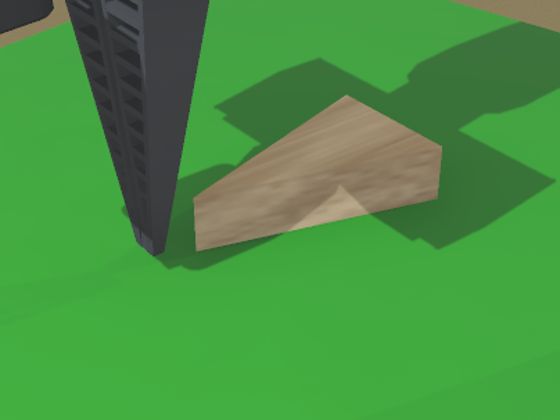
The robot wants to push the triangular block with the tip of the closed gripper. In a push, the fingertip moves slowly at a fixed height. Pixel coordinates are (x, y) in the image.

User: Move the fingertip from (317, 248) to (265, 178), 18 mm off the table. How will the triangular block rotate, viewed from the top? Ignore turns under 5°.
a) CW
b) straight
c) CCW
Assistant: a
